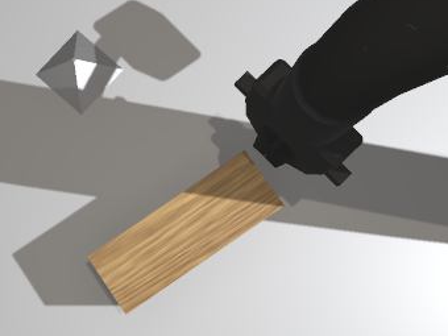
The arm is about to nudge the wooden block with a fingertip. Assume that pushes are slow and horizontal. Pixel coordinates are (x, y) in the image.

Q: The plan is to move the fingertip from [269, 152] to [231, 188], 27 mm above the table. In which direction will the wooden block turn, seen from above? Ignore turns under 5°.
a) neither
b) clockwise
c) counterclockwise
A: a
